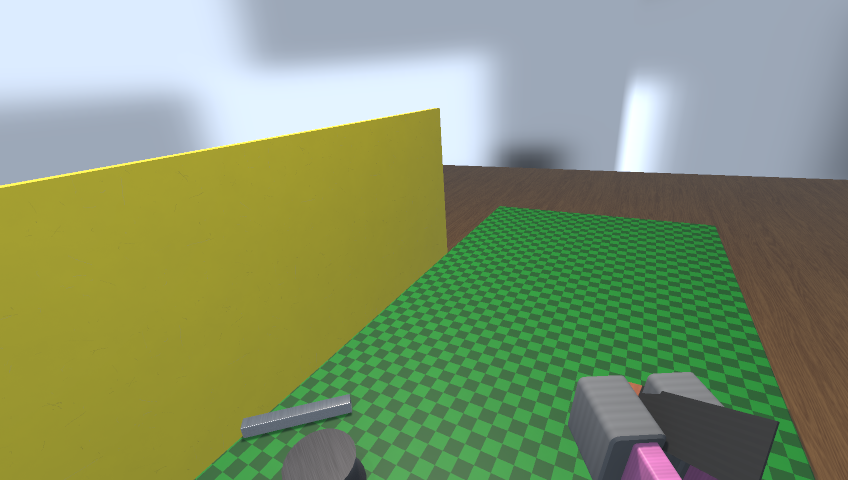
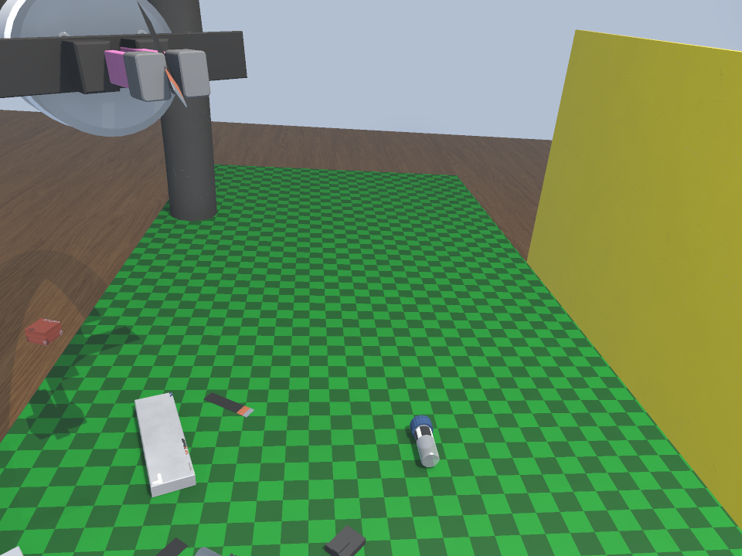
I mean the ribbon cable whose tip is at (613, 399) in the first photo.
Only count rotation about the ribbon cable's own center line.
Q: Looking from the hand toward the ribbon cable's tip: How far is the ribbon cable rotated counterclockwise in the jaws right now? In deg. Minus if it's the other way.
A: -31.8
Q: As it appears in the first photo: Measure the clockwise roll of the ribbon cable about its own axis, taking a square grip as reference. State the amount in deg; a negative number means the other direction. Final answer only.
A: 31.8
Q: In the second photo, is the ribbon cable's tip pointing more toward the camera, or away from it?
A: Toward
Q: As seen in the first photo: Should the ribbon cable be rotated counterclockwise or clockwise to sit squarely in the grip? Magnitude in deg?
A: 31.8 degrees counterclockwise
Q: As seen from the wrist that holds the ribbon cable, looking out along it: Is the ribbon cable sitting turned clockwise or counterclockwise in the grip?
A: Clockwise
